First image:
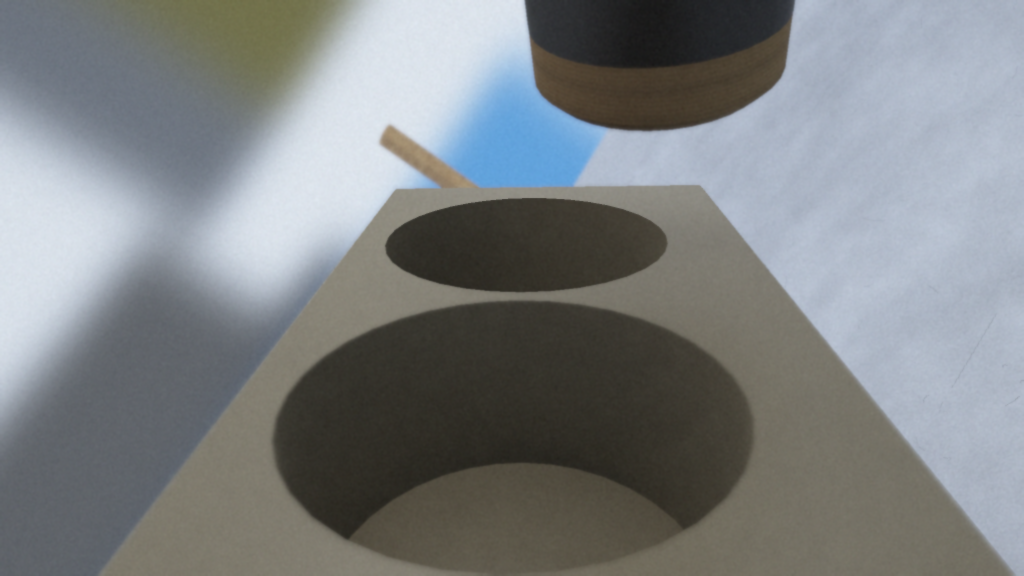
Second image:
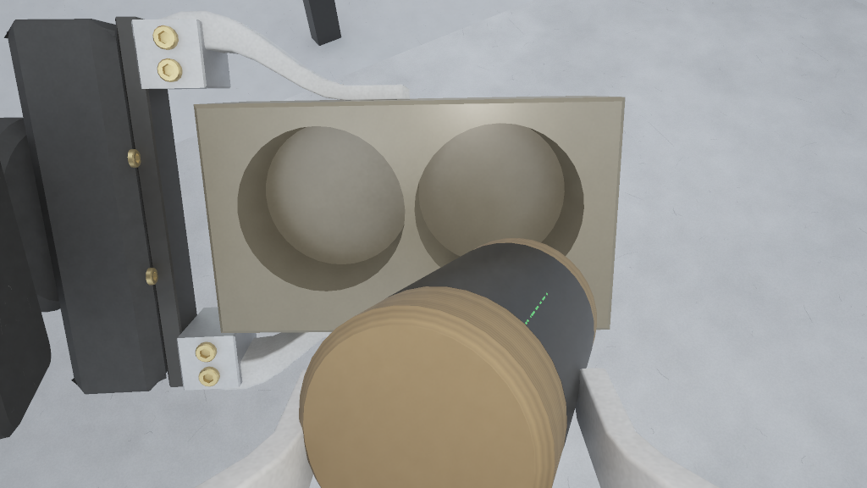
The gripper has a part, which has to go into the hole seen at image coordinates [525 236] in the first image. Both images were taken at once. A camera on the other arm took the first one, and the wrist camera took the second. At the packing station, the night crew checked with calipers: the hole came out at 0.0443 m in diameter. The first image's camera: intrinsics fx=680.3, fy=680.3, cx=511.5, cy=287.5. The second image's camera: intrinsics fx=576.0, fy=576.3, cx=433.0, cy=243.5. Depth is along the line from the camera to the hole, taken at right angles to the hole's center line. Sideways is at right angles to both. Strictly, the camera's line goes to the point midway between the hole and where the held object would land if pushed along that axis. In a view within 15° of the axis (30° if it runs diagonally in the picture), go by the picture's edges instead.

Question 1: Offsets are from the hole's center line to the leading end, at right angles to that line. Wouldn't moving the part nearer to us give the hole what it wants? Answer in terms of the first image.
Yes
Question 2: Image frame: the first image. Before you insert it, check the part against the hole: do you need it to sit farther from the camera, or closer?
Closer
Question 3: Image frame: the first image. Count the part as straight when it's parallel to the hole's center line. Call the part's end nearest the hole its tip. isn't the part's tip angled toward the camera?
no
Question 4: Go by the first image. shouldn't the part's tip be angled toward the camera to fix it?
yes
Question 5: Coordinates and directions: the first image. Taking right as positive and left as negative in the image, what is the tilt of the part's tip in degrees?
5°
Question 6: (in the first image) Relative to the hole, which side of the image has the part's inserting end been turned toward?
Right
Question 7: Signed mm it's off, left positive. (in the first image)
-19.2 mm
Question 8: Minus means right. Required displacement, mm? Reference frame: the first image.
19.2 mm
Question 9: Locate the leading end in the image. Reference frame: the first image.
(655, 75)
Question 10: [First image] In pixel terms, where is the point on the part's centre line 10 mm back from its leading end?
(655, 7)
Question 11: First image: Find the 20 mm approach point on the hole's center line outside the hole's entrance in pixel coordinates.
(523, 107)
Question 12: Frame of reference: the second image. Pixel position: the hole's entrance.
(499, 209)
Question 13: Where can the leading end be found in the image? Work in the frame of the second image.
(518, 313)
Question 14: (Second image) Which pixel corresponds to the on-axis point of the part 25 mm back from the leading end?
(490, 347)
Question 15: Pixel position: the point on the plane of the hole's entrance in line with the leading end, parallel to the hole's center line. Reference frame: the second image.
(507, 280)
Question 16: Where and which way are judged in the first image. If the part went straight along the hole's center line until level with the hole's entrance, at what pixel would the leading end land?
(646, 230)
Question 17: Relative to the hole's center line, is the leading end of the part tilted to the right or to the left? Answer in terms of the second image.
right
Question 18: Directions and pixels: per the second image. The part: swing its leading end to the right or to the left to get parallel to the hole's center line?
left
